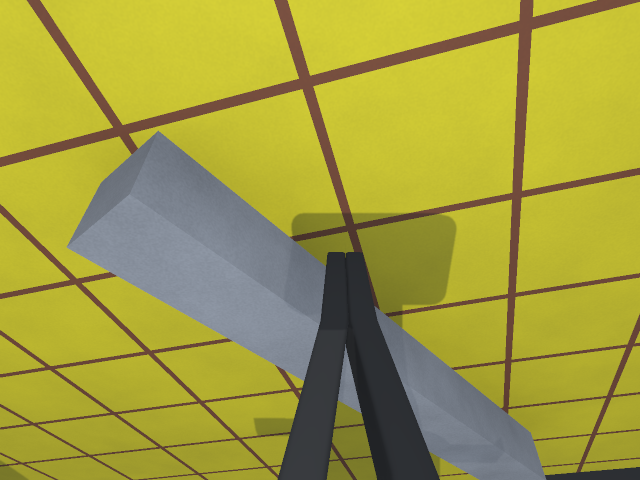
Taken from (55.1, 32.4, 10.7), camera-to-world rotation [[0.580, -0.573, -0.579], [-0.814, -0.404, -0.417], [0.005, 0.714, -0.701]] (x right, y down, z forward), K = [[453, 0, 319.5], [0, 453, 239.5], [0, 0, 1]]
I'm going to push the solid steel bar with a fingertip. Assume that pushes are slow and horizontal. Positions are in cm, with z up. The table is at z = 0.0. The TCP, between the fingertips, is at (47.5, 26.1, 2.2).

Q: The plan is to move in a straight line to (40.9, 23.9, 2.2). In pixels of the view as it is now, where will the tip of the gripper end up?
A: (285, 381)

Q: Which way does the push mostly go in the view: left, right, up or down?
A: down

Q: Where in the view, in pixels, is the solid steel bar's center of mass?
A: (391, 377)

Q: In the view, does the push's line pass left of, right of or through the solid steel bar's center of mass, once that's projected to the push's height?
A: Left of it

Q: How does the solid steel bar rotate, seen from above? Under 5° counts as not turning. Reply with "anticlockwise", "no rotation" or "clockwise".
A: anticlockwise

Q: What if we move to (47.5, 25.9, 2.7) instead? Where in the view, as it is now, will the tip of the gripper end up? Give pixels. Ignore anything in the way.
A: (351, 284)

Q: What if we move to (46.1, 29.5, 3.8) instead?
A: (204, 296)

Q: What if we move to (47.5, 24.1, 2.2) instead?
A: (396, 294)

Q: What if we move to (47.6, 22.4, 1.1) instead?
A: (431, 284)
